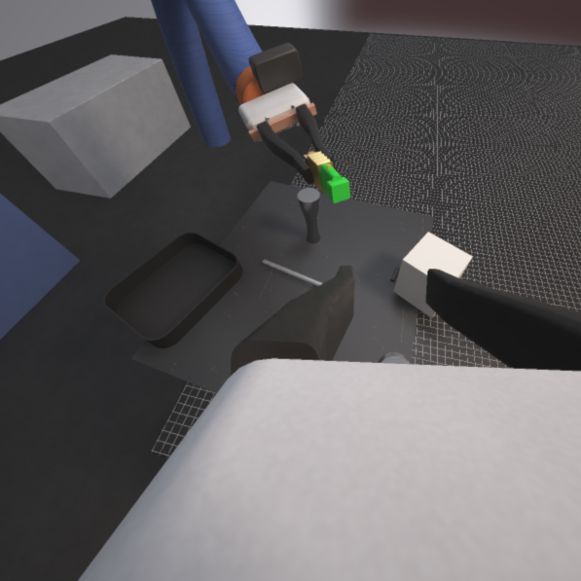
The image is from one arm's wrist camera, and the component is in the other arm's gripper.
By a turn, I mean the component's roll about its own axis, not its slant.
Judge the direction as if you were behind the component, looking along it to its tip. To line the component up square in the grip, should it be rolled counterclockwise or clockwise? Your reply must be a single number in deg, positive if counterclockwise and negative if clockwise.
-11
